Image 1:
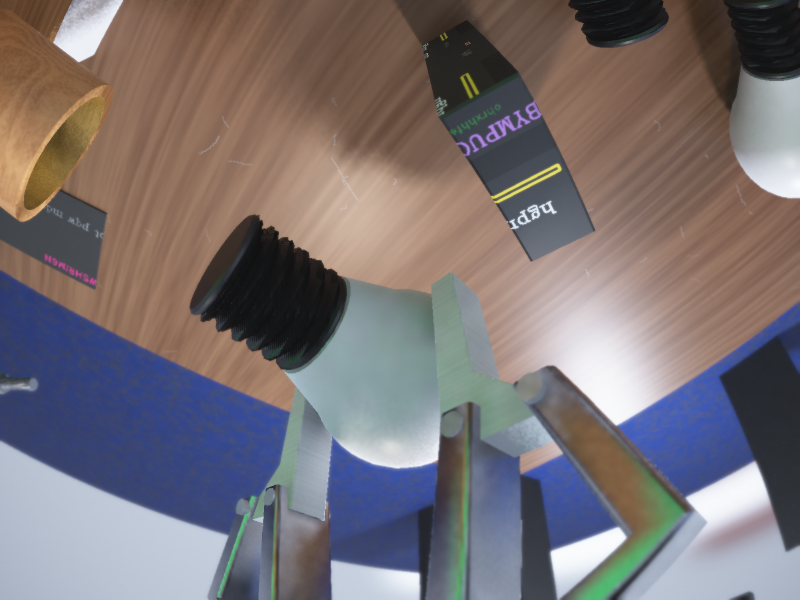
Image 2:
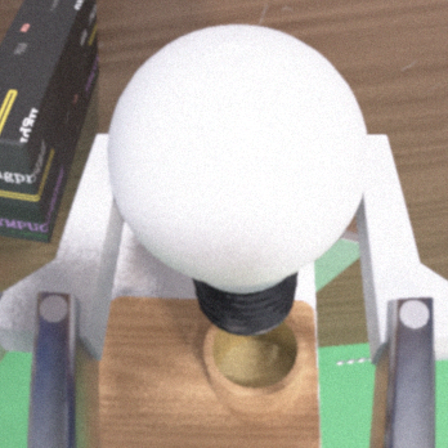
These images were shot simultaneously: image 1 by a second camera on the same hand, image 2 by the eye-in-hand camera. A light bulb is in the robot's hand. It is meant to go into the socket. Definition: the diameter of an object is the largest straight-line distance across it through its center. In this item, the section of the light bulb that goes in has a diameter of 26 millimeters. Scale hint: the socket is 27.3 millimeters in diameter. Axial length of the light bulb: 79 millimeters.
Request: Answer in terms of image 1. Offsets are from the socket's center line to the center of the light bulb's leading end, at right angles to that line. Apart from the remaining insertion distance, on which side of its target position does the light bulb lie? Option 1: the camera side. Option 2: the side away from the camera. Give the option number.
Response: 1
